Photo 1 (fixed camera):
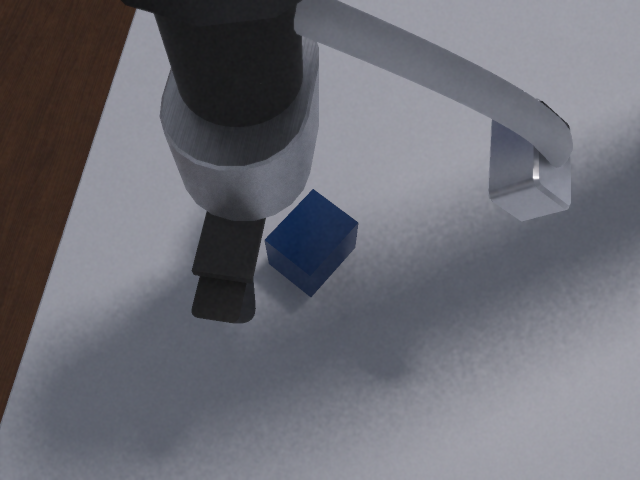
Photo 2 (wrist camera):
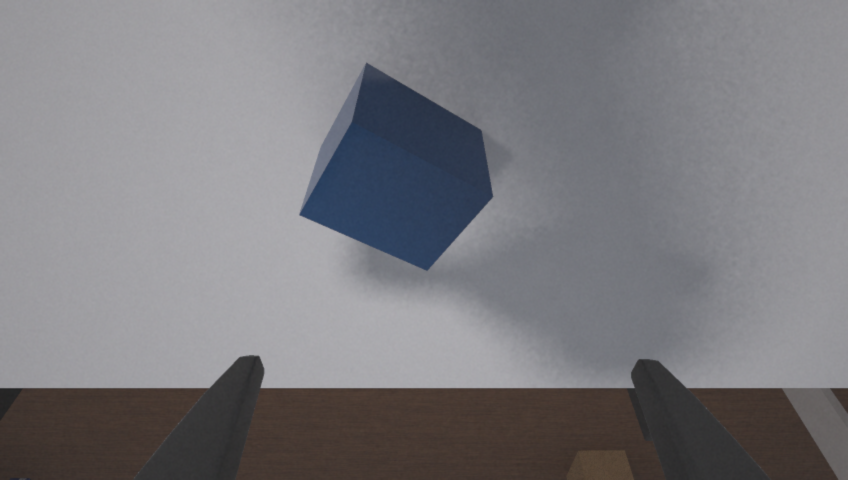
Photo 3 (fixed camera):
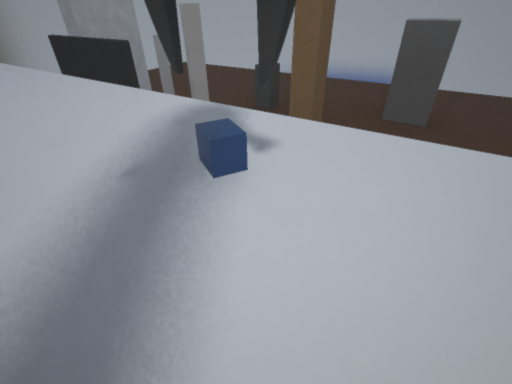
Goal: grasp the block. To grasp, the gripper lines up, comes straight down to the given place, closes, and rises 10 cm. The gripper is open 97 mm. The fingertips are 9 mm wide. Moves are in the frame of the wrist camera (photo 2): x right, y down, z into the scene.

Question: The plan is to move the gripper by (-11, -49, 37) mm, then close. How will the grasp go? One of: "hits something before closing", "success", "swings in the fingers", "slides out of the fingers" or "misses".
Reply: slides out of the fingers

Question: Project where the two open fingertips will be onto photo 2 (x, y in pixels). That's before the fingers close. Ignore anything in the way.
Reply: (266, 190) and (553, 193)

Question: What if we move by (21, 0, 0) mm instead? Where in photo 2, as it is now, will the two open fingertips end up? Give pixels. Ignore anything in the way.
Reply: (344, 362) and (716, 366)

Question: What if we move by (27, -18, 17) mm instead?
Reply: (371, 285) and (698, 289)

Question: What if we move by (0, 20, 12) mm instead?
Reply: (276, 420) and (615, 423)

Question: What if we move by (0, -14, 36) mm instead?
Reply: (298, 292) and (587, 295)
